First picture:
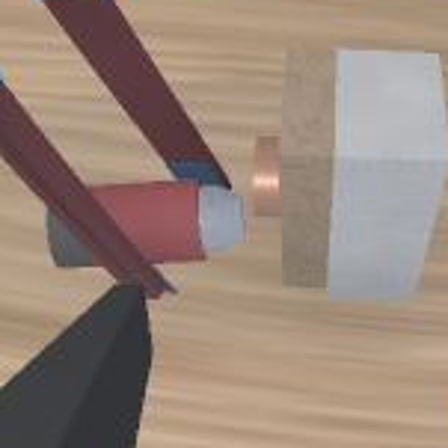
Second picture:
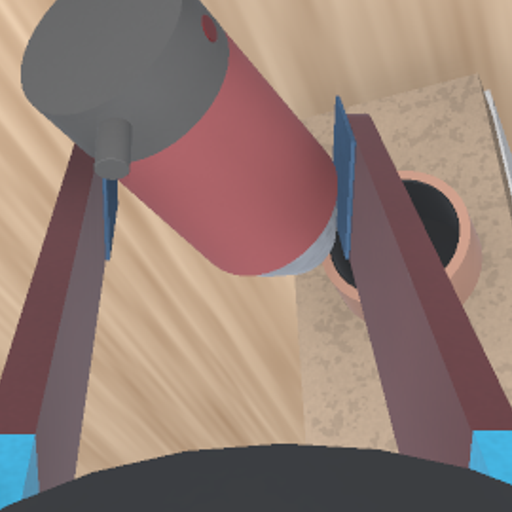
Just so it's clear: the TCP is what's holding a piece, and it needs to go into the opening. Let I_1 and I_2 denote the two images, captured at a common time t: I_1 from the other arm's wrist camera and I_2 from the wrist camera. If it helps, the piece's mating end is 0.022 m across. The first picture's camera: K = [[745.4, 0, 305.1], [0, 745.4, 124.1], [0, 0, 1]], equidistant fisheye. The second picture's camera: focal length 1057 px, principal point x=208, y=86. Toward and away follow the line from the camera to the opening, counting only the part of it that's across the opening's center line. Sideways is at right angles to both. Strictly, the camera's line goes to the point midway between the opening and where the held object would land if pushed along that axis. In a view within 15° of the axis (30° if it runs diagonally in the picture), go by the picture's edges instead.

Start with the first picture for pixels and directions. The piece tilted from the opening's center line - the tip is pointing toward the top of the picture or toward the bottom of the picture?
Up
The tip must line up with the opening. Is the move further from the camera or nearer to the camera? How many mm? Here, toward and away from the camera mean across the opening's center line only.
Further, 8 mm
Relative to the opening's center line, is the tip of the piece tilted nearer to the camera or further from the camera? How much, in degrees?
Further, 4°
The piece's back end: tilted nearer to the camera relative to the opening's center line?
Yes
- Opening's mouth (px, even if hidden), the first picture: x=256, y=176
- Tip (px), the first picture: x=243, y=217
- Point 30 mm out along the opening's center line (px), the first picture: x=169, y=172
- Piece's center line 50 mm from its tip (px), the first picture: x=92, y=226
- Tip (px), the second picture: x=301, y=239
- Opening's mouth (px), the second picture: x=393, y=235
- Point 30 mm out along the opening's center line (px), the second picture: x=341, y=138
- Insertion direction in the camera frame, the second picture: [0.39, 0.60, 0.70]
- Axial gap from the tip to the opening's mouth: 3 mm
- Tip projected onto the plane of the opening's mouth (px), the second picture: x=306, y=248
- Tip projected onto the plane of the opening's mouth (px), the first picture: x=253, y=217
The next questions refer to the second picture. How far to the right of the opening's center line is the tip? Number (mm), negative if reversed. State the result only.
-14
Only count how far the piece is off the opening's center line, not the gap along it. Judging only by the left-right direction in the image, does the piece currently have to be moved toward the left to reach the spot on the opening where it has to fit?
No
